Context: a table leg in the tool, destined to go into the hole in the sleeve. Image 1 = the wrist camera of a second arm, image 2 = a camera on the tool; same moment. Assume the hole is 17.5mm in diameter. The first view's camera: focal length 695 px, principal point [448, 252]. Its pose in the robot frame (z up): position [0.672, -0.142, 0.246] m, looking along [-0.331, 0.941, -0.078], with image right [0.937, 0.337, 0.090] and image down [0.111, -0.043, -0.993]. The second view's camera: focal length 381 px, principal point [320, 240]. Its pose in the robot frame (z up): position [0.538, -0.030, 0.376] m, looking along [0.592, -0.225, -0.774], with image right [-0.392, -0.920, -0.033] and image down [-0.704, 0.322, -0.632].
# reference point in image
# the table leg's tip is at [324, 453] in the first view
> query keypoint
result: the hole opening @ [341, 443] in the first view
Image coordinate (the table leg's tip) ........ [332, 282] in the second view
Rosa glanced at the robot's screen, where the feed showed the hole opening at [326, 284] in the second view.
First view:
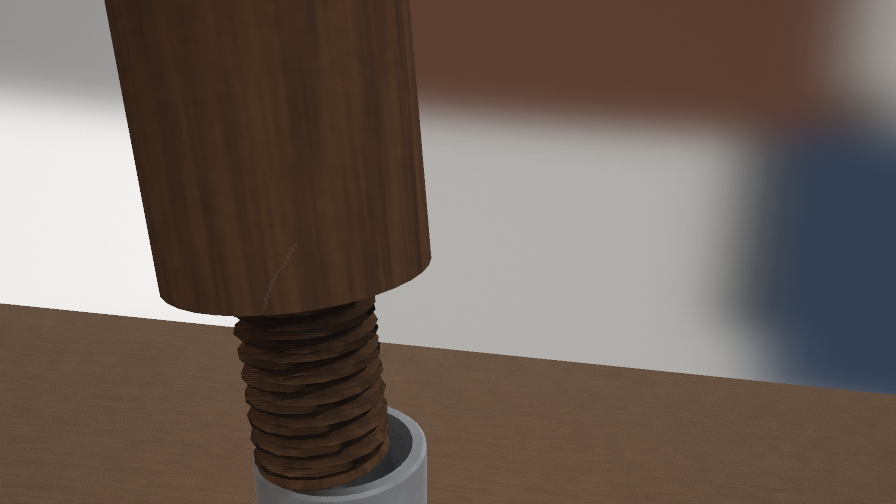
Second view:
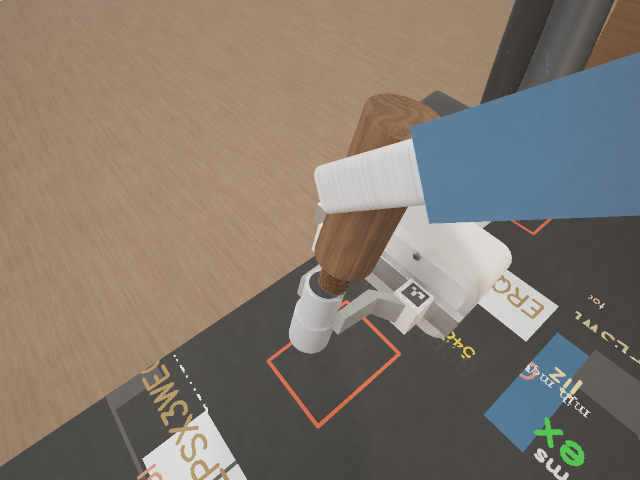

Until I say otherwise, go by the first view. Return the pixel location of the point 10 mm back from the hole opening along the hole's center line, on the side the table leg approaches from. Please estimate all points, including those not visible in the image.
[337, 370]
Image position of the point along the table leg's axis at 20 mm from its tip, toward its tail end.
[303, 292]
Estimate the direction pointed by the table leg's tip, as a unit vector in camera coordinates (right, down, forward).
[0.07, 0.96, 0.28]
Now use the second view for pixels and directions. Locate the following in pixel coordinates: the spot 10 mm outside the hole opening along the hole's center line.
[330, 271]
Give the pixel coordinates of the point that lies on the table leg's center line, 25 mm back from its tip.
[346, 252]
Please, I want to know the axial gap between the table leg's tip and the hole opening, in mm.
1
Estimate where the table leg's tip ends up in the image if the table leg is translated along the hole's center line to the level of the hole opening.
[332, 283]
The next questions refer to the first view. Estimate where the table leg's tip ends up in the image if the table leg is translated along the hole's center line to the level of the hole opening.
[324, 458]
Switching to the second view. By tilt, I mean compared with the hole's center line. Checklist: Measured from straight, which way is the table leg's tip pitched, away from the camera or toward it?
The tip is pitched 4° away from the camera.
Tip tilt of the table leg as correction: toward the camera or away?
As correction, the tip should be tilted 4° toward the camera.
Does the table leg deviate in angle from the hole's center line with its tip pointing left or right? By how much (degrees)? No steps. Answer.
3° left
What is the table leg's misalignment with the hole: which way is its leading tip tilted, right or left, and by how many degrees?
Left, 3 degrees
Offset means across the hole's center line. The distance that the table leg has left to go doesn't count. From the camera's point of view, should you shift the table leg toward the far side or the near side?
The near side
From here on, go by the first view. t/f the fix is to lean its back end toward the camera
true
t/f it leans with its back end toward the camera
false
